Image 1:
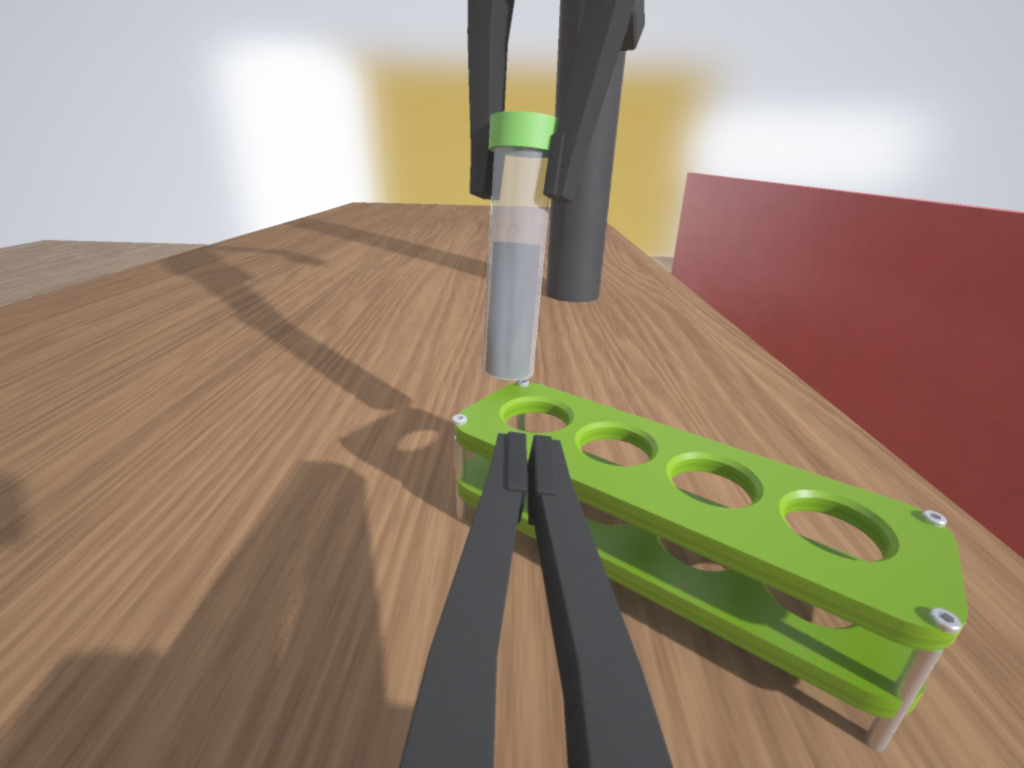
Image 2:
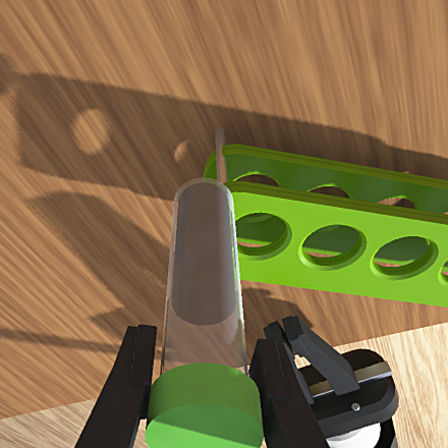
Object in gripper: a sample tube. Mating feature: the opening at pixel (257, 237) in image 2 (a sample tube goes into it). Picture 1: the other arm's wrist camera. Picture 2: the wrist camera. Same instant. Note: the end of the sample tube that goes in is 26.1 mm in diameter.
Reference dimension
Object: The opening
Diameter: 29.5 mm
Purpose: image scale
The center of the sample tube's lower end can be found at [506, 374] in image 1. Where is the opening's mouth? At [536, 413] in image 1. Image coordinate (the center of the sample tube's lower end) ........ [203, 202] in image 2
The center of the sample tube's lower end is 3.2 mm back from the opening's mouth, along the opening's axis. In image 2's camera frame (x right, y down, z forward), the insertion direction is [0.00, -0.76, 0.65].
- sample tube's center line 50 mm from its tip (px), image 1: [514, 273]
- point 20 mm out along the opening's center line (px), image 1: [538, 372]
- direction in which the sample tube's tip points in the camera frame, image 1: [-0.08, 0.95, 0.29]
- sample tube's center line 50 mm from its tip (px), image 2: [203, 276]
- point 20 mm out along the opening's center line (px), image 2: [261, 268]
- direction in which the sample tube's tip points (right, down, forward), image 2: [0.01, -0.65, 0.76]
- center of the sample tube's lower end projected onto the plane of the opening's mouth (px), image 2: [203, 197]
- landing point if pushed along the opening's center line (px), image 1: [506, 380]
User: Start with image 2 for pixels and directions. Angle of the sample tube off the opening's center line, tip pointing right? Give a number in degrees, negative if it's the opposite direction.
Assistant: 0
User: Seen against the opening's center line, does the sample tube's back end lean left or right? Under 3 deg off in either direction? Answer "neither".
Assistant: neither
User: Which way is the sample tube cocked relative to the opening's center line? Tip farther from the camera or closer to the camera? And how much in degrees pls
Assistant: farther, 9 deg
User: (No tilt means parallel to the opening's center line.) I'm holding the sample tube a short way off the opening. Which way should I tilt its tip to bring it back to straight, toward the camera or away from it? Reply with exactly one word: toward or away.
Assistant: toward
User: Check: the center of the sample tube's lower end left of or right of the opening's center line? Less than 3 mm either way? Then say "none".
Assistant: left
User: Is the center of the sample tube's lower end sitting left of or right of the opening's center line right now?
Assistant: left
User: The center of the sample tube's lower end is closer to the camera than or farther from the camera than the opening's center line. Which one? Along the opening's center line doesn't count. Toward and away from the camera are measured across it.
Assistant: closer
